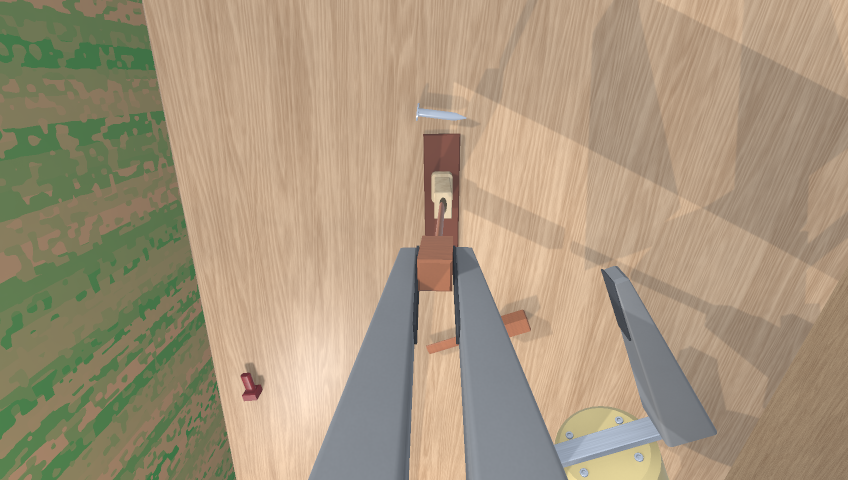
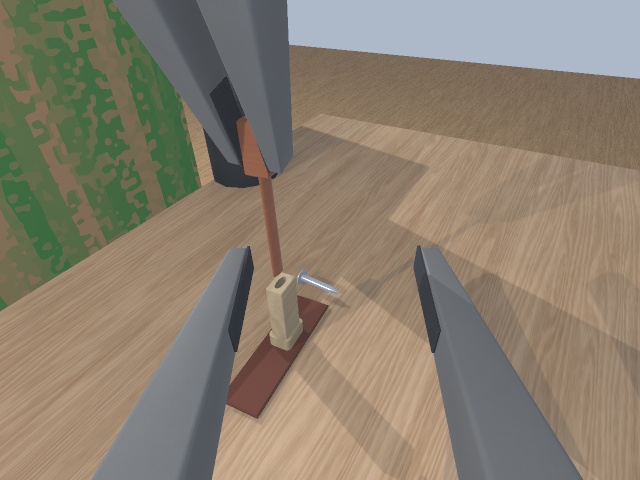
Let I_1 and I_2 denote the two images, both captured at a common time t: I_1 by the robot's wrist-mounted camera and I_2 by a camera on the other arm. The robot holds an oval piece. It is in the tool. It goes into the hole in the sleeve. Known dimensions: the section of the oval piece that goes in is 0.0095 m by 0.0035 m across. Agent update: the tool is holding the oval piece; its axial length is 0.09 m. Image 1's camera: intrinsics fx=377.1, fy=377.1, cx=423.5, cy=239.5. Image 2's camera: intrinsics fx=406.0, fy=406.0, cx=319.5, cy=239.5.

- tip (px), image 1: (441, 209)
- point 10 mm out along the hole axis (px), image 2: (279, 269)
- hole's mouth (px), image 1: (443, 205)
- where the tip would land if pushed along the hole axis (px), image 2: (279, 281)
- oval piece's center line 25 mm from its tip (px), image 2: (273, 236)
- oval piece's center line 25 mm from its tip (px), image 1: (440, 222)
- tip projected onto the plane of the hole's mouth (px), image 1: (441, 205)
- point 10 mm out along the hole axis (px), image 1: (443, 211)
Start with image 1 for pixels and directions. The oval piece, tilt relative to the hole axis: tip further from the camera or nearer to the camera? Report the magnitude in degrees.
3 degrees further
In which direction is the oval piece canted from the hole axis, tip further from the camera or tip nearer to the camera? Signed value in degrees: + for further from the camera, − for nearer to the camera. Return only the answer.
3
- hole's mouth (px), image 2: (280, 282)
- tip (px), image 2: (278, 272)
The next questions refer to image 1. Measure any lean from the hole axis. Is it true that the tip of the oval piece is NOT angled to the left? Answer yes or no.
yes
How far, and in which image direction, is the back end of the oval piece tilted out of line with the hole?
2° to the left
